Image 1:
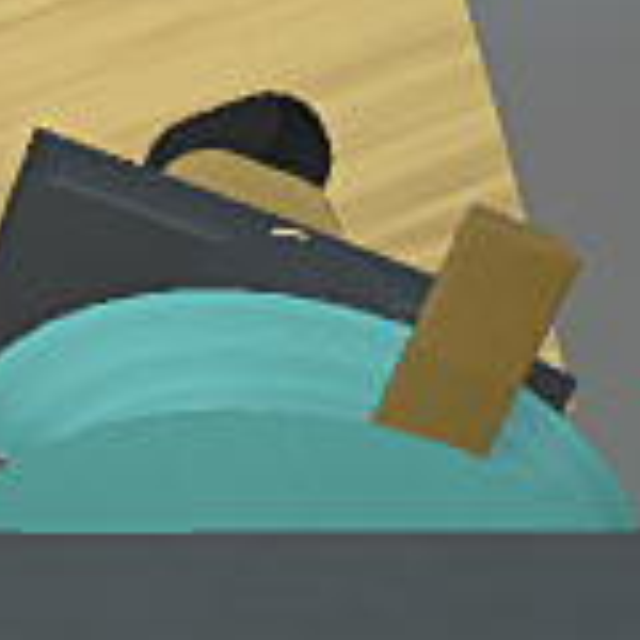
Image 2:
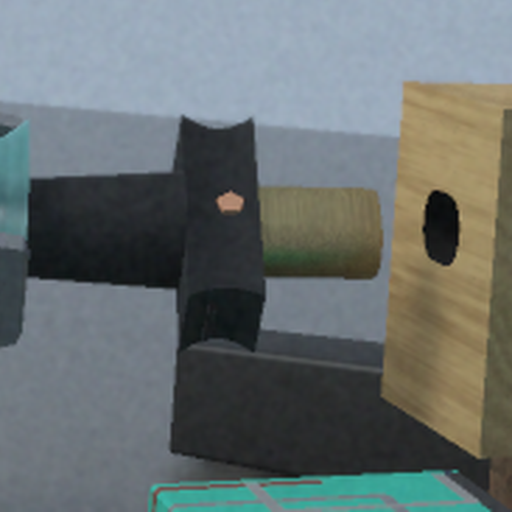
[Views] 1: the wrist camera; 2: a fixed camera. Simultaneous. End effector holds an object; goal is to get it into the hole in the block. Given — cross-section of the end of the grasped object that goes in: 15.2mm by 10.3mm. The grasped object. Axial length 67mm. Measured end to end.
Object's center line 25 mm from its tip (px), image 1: (267, 340)
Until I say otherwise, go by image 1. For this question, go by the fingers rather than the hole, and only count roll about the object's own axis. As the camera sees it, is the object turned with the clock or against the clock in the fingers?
with
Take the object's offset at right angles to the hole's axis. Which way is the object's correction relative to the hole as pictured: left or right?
Right
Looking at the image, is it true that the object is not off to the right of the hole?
Yes
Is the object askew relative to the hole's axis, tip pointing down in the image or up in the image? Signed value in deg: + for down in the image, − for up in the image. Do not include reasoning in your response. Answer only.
-3
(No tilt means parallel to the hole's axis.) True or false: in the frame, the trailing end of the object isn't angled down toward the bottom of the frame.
False
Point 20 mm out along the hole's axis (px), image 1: (297, 231)
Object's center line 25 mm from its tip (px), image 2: (213, 230)
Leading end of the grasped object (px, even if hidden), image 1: (241, 223)
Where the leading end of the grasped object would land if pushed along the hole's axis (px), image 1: (215, 193)
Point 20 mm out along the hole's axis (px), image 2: (318, 228)
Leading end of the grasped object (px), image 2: (375, 233)
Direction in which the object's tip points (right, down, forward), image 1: [0.00, -0.40, 0.92]
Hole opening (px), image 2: (441, 227)
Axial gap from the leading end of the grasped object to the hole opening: 9.9 mm
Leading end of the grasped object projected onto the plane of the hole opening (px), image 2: (435, 233)
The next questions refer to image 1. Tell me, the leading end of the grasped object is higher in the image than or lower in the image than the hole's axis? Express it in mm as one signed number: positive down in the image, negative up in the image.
+1.9
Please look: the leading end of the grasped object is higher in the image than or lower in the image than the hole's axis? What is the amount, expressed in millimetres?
1.9 mm lower
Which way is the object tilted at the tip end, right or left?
Right
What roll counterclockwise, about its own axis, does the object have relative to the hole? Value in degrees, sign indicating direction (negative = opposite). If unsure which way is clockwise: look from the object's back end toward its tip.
-39
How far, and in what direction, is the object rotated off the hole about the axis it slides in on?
39 degrees clockwise
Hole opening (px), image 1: (237, 169)
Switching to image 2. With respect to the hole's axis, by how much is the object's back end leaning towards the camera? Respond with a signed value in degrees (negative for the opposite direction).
-9
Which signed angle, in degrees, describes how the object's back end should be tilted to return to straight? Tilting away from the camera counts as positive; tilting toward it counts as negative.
-9°
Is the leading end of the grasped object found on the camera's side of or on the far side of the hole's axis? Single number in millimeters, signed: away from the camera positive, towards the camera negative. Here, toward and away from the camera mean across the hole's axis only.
+2.5
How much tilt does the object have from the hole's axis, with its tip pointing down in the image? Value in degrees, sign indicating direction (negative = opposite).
+1
